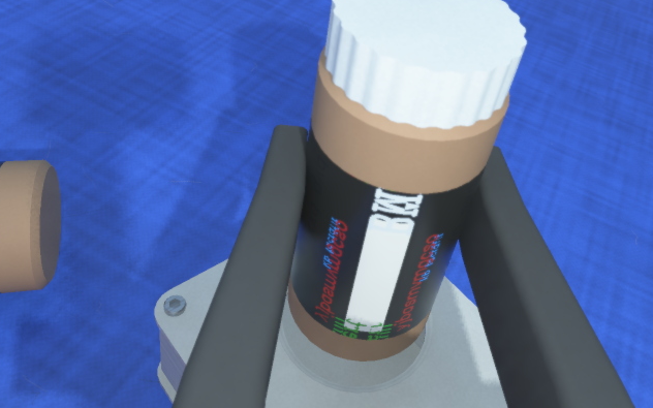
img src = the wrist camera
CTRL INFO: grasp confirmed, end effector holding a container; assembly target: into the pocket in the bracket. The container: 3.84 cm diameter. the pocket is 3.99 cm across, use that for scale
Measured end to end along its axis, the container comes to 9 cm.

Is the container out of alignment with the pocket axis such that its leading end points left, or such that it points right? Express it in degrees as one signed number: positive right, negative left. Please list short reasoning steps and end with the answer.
Leading end at [358, 298]
50 mm back along its center line: [391, 167]
If it were straight, that would be at [395, 166]
The difference has a component of 3.1 px left
At about 4.48 px/mm, that's 3.1 / 4.48 = 0.7 mm
Its tail end leans asin(0.7 / 50) = 1° that way, so its leading end points right
So: 1
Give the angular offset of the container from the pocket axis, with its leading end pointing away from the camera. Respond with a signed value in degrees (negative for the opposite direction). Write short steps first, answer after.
Leading end at [358, 298]
50 mm back along its center line: [391, 167]
If it were straight, that would be at [395, 166]
The difference has a component of 1.5 px closer to the camera
At about 3.06 px/mm, that's 1.5 / 3.06 = 0.5 mm
Its tail end leans asin(0.5 / 50) = 1° that way, so its leading end points farther from the camera
So: 1
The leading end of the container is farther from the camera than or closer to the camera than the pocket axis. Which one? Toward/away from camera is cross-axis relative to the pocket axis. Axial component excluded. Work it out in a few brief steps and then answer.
Leading end at [358, 298], pocket at [355, 314]
Gap along the axis ≈ 5.9 mm
Pushed straight in, it lands at [355, 310]
Its miss has a component of 3.6 px farther from the camera
Scale that way ≈ 3.17 px/mm
Offset = 3.6 / 3.17 = 1.1 mm
So: Farther
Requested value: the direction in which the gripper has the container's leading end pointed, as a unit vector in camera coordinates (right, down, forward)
[-0.18, 0.77, 0.61]
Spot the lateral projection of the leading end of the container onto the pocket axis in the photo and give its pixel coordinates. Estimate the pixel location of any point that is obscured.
[359, 301]
